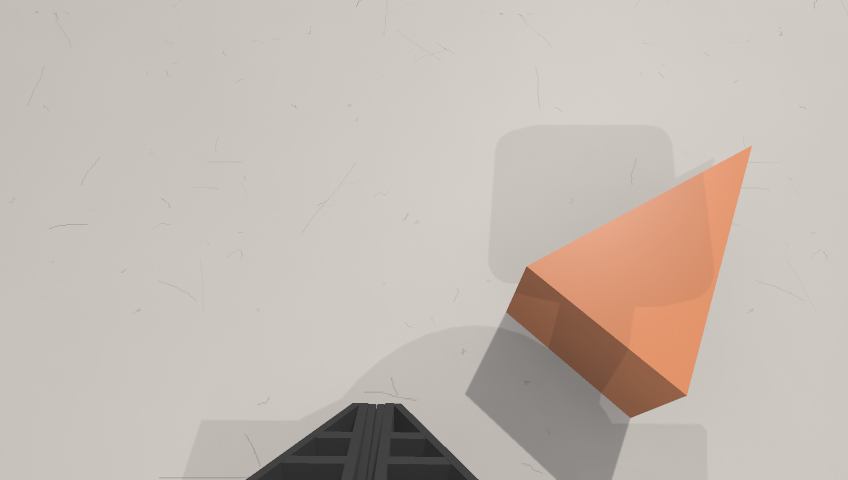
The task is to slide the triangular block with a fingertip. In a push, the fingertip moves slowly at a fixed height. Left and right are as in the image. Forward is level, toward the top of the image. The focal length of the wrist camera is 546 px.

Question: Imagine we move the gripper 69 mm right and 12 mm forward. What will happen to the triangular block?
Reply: It slides, and turns counterclockwise by about 35° (seen from above).

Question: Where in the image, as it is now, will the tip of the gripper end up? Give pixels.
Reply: (669, 365)

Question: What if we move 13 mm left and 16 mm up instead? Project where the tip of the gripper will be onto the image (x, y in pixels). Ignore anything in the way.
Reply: (305, 408)

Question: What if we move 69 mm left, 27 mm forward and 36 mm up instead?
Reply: (1, 241)
